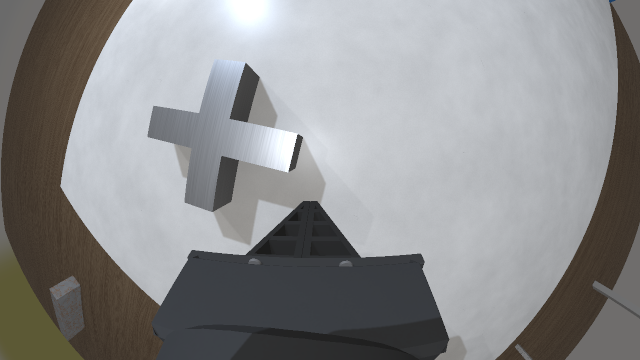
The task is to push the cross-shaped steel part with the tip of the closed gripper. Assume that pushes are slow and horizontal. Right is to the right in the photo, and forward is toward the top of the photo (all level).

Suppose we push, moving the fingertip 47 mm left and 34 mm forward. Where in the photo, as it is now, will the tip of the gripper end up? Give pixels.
(235, 149)

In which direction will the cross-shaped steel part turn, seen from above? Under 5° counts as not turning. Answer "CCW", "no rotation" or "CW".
CCW

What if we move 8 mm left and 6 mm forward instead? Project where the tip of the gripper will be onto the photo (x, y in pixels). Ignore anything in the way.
(297, 193)

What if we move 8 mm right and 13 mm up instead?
(322, 209)

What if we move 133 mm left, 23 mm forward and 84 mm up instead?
(48, 184)
